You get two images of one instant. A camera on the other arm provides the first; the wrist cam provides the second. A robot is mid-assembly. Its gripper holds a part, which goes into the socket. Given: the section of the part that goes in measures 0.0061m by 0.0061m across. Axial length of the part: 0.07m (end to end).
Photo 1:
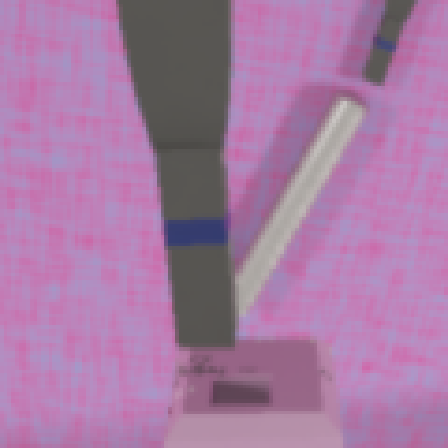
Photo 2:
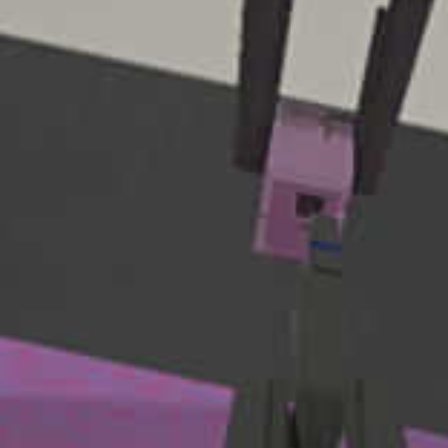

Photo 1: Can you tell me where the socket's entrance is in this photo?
(241,390)

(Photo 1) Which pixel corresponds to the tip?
(208,336)

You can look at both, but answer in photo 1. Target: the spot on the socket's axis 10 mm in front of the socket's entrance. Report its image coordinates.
(237,302)

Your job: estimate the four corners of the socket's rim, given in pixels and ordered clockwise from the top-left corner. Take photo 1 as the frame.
(213,377), (270,376), (270,403), (211,404)

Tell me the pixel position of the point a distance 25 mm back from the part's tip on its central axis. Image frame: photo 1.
(183,80)

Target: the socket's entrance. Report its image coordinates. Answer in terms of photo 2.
(309,208)

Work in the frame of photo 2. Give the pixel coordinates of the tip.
(322,226)

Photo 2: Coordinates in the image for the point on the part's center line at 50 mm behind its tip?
(318,383)

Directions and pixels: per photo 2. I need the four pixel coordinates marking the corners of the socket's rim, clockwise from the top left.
(297,192), (326,198), (321,223), (293,217)

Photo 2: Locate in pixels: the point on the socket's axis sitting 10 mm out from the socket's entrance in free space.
(307,232)

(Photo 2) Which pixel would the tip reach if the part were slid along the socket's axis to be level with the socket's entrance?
(323,210)

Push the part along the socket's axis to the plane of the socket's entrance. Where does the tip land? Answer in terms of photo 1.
(212,390)

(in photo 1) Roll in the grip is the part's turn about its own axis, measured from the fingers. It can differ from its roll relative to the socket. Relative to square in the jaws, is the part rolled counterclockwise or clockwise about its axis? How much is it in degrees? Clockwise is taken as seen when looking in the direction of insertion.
Can't tell exactly from this view: somewhere between 22° clockwise and 6° counterclockwise. A closer look or another angle would help.

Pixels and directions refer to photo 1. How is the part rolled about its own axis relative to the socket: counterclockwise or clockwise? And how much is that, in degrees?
Hard to tell from this view: somewhere between 14° clockwise and 14° counterclockwise. I'd look again from closer, or from another side.

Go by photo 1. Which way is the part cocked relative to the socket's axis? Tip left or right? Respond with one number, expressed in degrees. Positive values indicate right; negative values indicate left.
1

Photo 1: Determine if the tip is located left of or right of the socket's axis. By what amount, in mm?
left, 3 mm

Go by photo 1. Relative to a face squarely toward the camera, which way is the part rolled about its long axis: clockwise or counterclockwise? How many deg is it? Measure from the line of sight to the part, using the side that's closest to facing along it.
Unclear from this view: somewhere between 18° clockwise and 13° counterclockwise. I'd look again from closer, or from another side.
